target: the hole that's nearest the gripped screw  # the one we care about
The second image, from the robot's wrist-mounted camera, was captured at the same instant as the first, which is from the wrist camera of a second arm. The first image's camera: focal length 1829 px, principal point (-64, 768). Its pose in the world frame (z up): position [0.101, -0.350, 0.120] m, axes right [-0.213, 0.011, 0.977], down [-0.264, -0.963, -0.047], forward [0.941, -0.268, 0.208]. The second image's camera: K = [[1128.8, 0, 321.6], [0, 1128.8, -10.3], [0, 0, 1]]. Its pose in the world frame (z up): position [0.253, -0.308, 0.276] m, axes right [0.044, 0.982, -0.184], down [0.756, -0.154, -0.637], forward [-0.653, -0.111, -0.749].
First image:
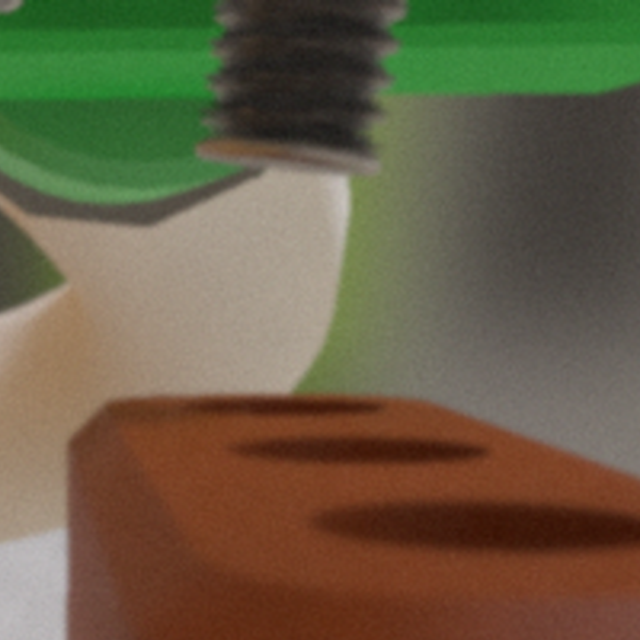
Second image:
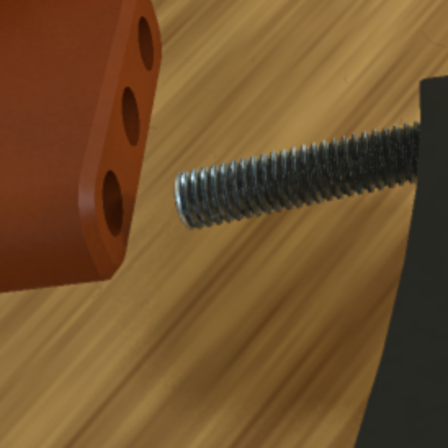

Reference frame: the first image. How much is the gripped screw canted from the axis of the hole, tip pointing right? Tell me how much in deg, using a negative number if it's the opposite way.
-7
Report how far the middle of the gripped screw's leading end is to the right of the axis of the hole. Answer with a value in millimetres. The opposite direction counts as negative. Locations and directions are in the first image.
0
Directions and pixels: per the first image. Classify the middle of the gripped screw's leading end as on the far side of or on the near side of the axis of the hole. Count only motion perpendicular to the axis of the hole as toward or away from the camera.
Far side
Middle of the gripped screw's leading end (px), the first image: (286, 166)
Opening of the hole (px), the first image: (281, 406)
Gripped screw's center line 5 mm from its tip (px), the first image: (305, 38)
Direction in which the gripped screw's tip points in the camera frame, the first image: [-0.11, 0.96, 0.27]
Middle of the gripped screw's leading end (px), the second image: (184, 201)
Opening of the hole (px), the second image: (113, 203)
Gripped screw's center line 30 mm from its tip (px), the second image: (407, 153)
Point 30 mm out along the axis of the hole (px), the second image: (336, 174)
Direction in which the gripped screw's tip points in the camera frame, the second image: [-0.96, 0.23, 0.16]
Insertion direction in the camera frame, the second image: [-0.99, 0.14, 0.10]
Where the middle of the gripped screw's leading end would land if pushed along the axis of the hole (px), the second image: (111, 210)
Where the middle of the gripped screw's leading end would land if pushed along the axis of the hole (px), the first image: (276, 404)
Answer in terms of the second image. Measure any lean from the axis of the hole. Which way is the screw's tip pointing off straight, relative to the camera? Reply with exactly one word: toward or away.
away
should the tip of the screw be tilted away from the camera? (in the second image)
no
